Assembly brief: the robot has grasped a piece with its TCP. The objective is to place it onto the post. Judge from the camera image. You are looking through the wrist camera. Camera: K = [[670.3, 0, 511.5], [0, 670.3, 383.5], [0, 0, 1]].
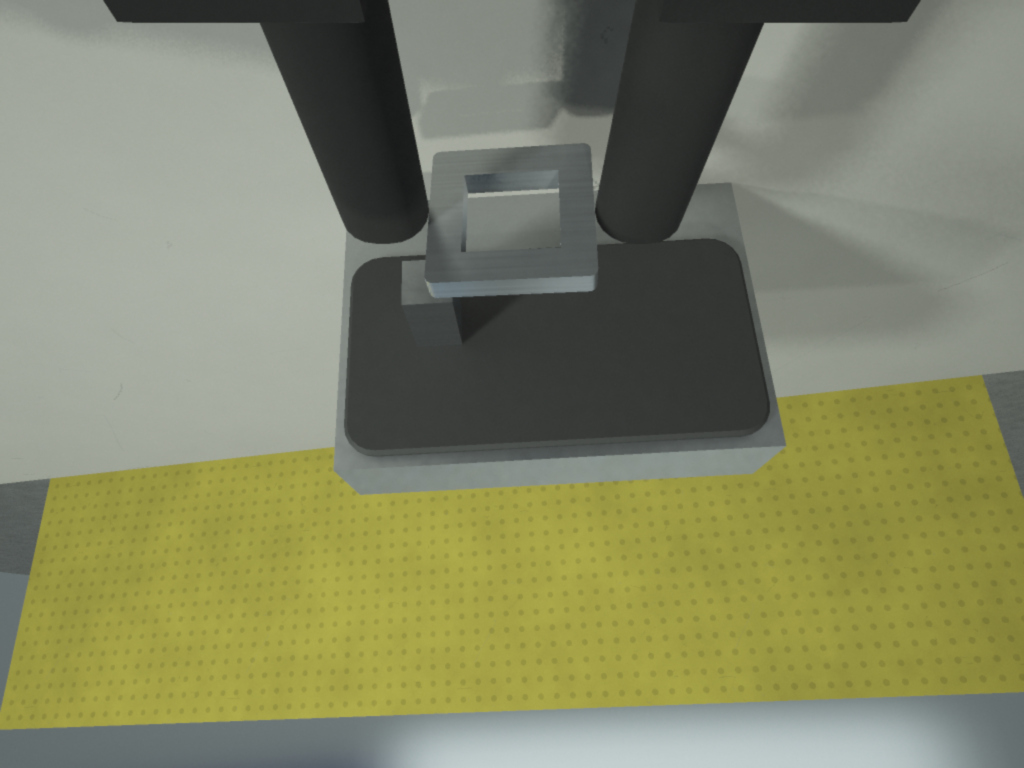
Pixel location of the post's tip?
(426, 281)
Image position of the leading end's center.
(513, 227)
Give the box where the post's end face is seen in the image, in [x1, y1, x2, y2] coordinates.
[401, 258, 452, 305]
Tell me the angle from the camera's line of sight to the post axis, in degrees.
31.9 deg
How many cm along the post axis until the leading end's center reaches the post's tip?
1.59 cm
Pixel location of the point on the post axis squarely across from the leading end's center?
(412, 231)
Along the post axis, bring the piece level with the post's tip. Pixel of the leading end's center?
(515, 278)
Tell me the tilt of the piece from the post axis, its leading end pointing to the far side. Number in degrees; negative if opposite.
-3.9
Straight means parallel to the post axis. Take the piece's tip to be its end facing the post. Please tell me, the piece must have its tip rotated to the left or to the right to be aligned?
To the left.
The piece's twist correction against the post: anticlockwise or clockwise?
The twist correction is anticlockwise.
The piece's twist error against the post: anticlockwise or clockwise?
The twist error is clockwise.
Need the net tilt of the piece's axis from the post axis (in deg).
4.6 deg
